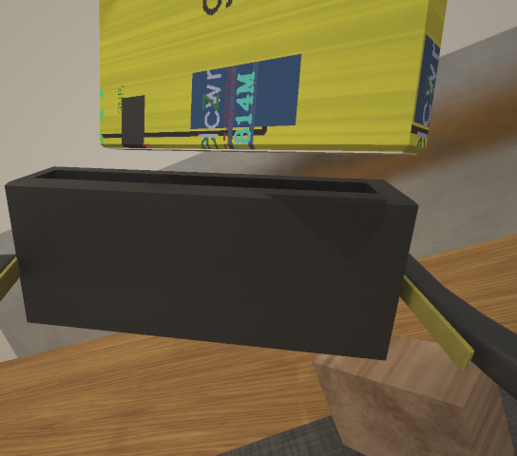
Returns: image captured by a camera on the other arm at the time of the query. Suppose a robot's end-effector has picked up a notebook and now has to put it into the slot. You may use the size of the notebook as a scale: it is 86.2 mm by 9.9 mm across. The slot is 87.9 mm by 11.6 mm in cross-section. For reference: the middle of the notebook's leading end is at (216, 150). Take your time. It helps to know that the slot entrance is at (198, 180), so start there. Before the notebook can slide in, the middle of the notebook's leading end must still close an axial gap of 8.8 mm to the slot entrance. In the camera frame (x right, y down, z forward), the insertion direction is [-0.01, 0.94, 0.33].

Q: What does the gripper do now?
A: Tilt the notebook's back end 9 deg towards the camera, pivoting on its leading end. Twist it 35 deg counterclockwise, as seen from its back end. Shift the notebook 4 mm left and 8 mm away from the camera. Then guide it straight in.
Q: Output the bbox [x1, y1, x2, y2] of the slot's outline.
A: [33, 169, 379, 193]
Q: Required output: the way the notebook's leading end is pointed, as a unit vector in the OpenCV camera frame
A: [-0.04, 0.98, 0.17]
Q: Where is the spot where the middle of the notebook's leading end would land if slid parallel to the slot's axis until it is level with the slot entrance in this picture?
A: (215, 187)
